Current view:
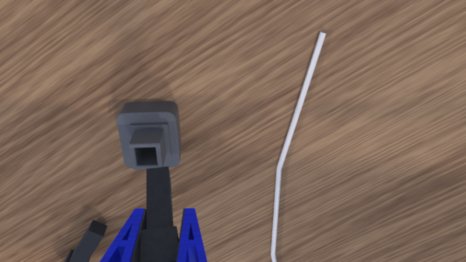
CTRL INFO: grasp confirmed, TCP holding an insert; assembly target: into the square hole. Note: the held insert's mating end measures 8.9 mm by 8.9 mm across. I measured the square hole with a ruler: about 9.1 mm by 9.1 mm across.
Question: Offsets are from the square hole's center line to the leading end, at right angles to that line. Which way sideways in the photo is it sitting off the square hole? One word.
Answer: right
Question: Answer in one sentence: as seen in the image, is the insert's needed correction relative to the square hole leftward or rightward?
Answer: Its needed correction is leftward.
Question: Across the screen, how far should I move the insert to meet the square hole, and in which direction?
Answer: 7.1 mm to the left
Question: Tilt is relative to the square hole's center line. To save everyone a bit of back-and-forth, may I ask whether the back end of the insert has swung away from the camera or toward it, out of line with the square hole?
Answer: Away
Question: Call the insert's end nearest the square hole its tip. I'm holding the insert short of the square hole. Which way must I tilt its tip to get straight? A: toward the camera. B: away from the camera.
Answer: B
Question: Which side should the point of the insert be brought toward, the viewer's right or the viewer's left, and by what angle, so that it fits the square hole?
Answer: The viewer's right, 12°
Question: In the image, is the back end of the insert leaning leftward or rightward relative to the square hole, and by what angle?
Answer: Rightward, 12°
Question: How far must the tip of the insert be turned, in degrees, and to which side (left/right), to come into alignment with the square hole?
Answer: 12 degrees, right
